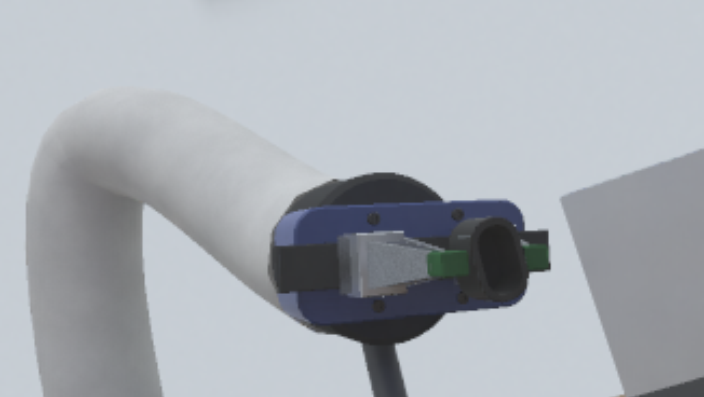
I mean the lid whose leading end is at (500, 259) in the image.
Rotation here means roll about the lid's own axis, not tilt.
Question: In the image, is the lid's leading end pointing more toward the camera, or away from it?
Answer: toward
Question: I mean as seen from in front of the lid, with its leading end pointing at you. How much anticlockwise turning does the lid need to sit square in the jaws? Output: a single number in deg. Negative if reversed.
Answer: -13
